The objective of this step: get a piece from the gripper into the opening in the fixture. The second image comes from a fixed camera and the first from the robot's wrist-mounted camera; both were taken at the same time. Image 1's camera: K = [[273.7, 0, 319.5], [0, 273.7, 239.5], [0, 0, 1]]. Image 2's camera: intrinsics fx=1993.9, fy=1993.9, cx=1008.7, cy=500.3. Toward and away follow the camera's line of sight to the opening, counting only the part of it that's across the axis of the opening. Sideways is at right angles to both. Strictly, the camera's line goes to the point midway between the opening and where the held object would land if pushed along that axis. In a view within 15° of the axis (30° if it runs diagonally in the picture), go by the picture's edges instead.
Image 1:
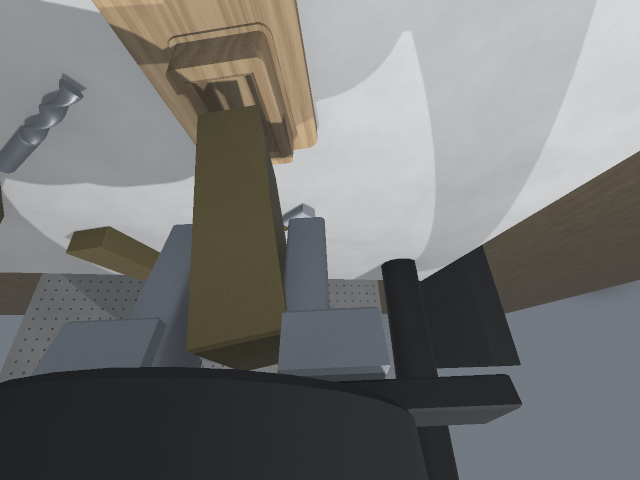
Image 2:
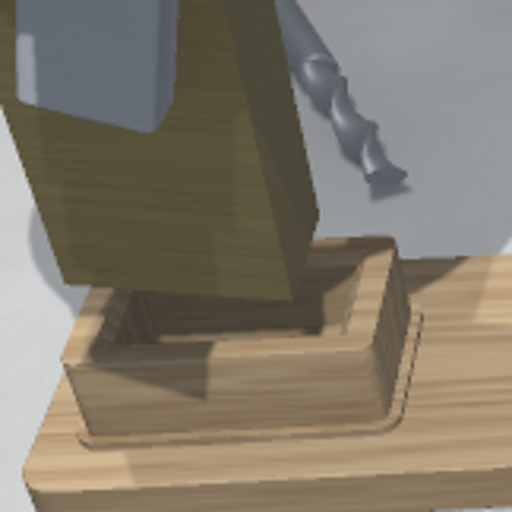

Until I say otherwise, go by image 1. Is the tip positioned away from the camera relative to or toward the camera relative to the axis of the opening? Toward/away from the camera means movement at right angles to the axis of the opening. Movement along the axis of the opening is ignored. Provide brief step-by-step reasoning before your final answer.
Image 1: tip at (242, 149), opening at (240, 125)
Image 2: tip at (196, 252), opening at (234, 297)
Let g be the gap along the axis, d the offset away from image 1's camera, and s the offset to the right in image 1
s ≈ 2.0 mm
In image 1 it looks 9.7 mm out along the axis: 0.68 g + 0.73 d - 0.01 s = 9.7
In image 2 it looks -4.1 mm across the axis (right is positive): -0.7 d - 0.71 s = -4.1
Solving: g = 10.2 mm, d = 3.8 mm
=> Away
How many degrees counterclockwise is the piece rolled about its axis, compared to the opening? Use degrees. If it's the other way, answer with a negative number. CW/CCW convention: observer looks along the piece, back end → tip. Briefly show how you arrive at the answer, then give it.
Across its tip, its midline runs from (218, 153) to (265, 145)
Matched to the opening, that would run from (219, 155) to (264, 144)
So it's rolled about 5° clockwise
=> -5
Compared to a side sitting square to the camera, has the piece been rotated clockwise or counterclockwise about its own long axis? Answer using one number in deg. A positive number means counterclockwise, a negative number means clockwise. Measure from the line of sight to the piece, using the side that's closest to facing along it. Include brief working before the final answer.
Across its tip, its midline runs from (218, 153) to (265, 145)
Square to the camera, that would run from (217, 149) to (265, 149)
So it's rolled about 13° counterclockwise
=> 13
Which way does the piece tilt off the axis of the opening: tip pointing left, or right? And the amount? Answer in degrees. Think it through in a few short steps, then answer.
Tip at (242, 149)
50 mm back along its center line: (250, 244)
If it were straight, that would be at (230, 253)
The difference has a component of 17.9 px right
At about 2.92 px/mm, that's 17.9 / 2.92 = 6.1 mm
Its back end leans asin(6.1 / 50) = 7° that way, so its tip points left
=> Left, 7 degrees
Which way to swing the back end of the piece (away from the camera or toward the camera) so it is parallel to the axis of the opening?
Away
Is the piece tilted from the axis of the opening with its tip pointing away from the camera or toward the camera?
Away
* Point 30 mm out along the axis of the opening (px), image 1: (233, 179)
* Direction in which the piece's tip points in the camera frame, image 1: [-0.20, -0.83, 0.52]
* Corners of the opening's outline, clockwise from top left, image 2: (136, 266), (355, 256), (336, 328), (106, 339)
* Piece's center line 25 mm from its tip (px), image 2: (166, 147)
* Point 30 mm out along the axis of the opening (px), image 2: (193, 156)
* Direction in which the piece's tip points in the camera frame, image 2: [-0.11, 0.63, 0.77]
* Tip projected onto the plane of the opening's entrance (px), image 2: (210, 298)
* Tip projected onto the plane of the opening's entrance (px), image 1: (244, 133)
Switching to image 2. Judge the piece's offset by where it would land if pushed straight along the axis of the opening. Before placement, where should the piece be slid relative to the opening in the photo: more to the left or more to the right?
It should be slid more to the right.
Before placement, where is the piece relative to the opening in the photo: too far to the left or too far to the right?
It's too far to the left.
